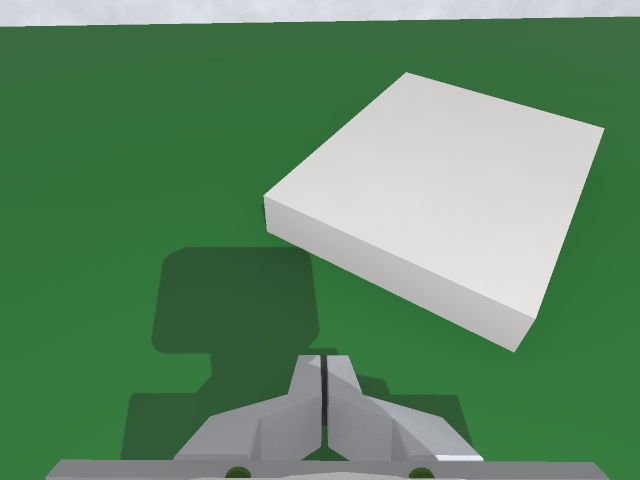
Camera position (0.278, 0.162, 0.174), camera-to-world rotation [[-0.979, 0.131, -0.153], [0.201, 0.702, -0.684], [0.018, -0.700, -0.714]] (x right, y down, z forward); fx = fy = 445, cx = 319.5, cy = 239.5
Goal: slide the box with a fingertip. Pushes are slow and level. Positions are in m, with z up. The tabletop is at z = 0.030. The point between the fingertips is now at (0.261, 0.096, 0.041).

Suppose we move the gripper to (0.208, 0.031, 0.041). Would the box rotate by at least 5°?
No.

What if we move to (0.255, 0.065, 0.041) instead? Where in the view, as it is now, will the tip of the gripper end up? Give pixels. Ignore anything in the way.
(322, 299)

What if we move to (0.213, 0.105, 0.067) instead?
(500, 335)
